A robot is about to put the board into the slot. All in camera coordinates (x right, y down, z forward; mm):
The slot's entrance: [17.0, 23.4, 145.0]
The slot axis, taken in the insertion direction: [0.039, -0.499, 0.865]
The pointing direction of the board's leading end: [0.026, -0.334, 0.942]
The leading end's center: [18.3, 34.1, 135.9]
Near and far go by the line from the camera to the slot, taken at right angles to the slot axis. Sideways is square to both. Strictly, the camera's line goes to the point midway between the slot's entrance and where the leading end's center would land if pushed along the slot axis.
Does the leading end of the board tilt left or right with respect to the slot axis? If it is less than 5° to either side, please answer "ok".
ok
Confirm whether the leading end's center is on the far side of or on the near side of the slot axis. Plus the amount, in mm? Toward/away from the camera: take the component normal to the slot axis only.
Far side, 4.8 mm
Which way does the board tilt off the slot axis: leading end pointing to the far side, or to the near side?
Far side
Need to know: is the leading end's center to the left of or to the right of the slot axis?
Right
